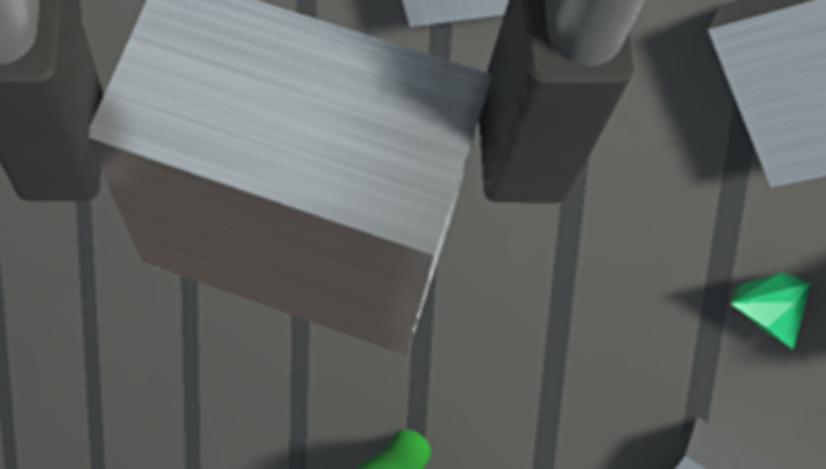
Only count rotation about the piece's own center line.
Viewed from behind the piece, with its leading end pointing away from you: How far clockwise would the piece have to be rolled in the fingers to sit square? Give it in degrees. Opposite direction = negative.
-20
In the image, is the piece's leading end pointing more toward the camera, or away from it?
Away
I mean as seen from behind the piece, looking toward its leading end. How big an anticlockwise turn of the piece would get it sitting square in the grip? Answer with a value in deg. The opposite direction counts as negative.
20
